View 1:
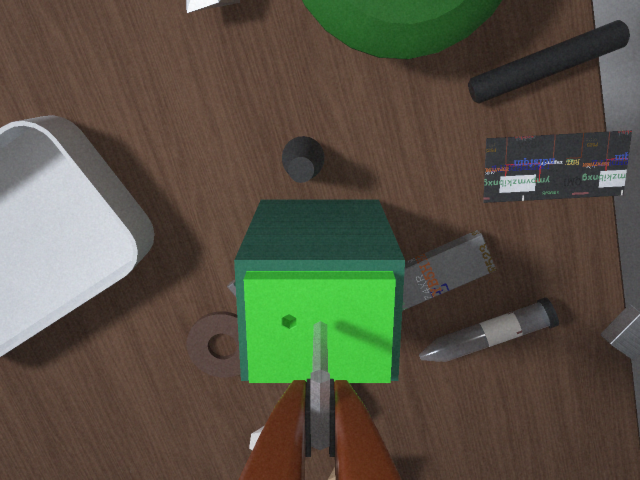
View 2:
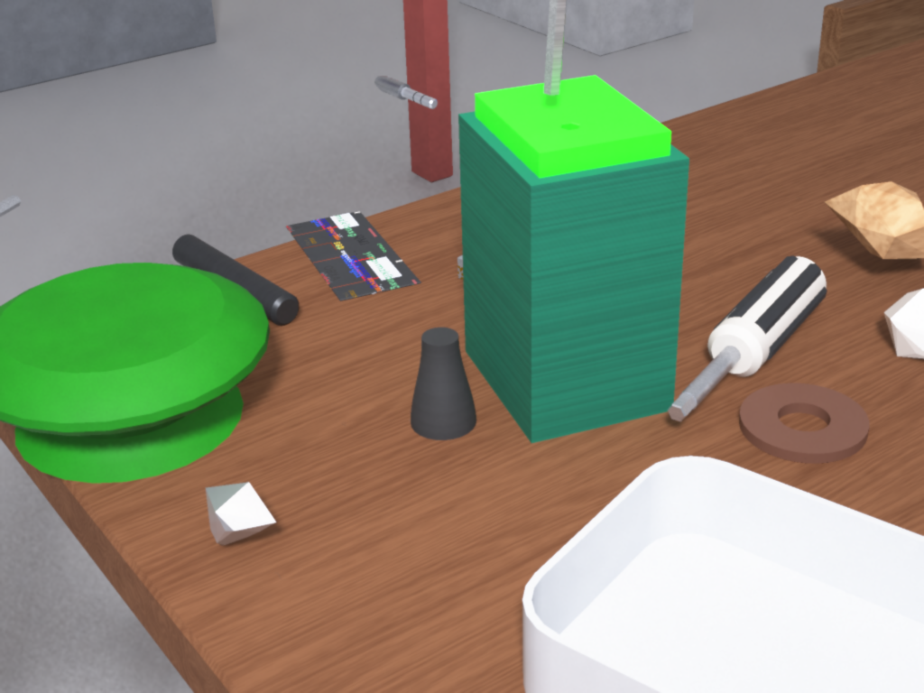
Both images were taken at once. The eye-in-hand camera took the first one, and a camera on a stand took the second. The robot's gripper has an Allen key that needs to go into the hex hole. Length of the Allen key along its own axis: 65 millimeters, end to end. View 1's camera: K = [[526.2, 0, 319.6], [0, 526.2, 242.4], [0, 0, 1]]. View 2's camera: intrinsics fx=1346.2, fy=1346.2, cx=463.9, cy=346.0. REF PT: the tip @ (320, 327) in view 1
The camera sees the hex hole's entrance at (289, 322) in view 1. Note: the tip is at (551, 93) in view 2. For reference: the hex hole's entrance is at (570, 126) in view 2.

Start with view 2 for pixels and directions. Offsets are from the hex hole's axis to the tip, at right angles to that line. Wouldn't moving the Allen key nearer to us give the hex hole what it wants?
Yes
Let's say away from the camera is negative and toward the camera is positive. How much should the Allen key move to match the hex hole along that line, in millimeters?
+11.7 mm
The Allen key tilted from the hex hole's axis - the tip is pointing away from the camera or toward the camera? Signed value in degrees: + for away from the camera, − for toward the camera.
-1
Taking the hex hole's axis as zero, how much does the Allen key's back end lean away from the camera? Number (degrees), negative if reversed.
1
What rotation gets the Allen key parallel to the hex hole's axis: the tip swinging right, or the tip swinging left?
right
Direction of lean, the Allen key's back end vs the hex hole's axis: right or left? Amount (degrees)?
right, 4°
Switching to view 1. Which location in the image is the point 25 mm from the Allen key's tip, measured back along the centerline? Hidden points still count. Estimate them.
(320, 362)
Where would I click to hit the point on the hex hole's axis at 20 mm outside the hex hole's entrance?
(286, 345)
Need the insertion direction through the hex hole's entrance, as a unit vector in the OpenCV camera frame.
[0.00, -0.32, 0.95]
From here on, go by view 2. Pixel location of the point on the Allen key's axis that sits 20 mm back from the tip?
(555, 39)
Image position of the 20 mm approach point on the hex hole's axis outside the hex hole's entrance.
(571, 72)
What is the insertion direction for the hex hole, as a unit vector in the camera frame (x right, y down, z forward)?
[0.03, 0.86, 0.51]
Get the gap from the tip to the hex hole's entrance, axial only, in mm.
8.0 mm
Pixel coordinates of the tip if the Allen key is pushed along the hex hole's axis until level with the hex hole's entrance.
(551, 114)
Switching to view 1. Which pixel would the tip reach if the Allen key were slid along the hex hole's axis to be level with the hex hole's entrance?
(320, 318)
